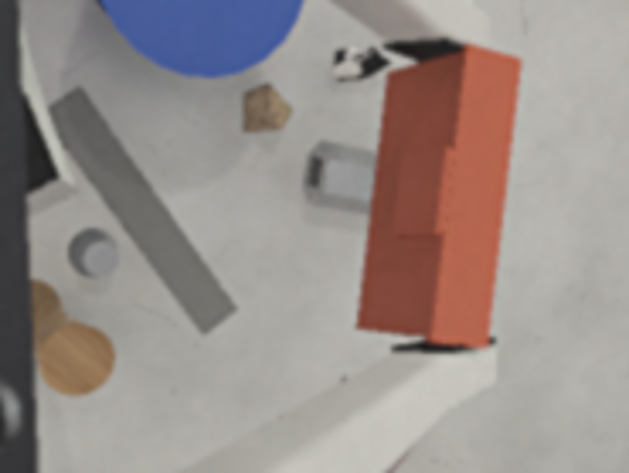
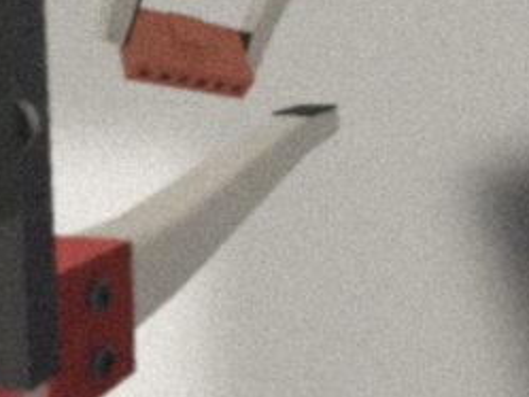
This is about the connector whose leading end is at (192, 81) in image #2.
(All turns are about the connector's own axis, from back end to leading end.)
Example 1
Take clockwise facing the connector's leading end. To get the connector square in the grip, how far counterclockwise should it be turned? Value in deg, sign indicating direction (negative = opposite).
-9

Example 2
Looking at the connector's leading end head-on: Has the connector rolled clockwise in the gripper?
No

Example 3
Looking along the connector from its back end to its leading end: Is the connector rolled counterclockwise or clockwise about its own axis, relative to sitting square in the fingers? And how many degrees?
Clockwise, 9 deg

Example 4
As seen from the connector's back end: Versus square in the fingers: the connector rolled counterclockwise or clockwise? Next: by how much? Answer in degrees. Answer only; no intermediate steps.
Clockwise, 9 deg
